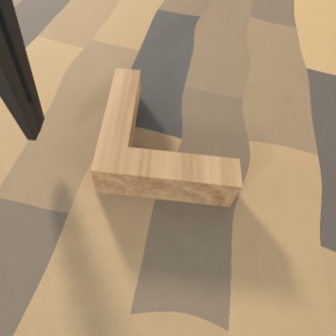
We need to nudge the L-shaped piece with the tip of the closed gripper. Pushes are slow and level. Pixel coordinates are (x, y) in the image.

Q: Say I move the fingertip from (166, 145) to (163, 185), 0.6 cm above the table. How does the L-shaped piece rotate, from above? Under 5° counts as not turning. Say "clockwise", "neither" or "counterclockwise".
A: clockwise
